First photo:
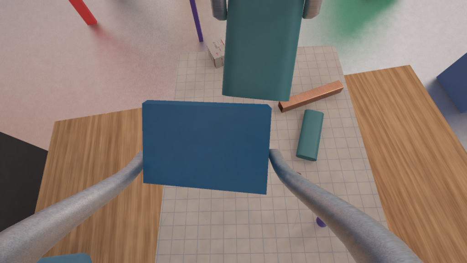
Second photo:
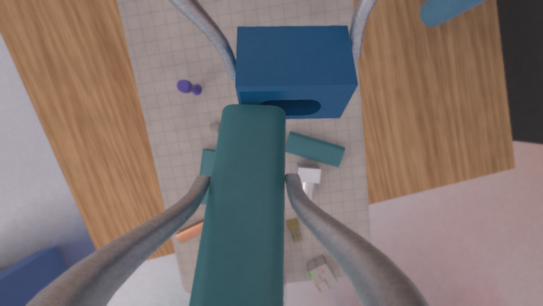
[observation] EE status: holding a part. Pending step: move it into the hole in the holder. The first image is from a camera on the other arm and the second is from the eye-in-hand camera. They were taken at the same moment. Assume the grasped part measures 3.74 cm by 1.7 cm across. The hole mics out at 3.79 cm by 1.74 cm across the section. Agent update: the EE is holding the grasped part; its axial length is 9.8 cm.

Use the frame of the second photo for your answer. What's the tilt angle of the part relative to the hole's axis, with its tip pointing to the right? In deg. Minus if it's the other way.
3
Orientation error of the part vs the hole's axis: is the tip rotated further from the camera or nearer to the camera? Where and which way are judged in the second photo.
Further
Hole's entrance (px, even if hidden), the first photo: (217, 103)
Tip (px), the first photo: (254, 97)
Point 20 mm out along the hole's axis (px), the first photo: (218, 67)
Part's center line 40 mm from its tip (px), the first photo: (263, 17)
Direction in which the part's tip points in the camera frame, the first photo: [-0.08, 0.96, 0.27]
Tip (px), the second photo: (254, 114)
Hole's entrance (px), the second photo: (289, 108)
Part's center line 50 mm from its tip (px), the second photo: (246, 194)
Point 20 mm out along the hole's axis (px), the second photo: (291, 138)
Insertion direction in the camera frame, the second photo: [-0.02, -0.93, 0.36]
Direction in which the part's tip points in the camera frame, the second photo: [0.04, -0.87, 0.48]
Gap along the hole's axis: 3.9 mm
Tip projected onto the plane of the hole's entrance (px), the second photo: (254, 108)
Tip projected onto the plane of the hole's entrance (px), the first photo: (254, 104)
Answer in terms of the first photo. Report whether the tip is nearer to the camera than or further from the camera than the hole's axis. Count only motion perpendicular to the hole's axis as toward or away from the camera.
Nearer
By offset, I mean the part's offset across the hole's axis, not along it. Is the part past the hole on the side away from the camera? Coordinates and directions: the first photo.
No
